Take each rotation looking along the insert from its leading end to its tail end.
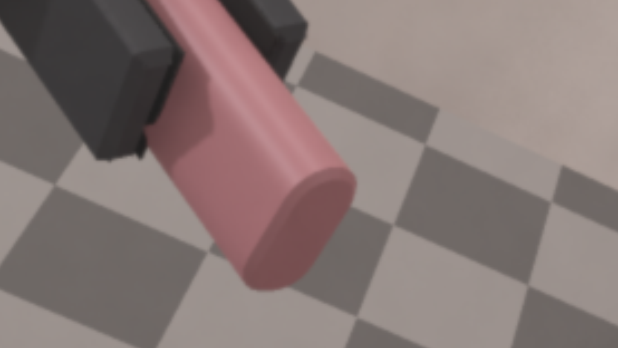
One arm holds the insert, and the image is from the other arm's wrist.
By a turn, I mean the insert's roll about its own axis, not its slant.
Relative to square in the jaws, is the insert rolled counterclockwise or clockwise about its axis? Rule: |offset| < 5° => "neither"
Clockwise
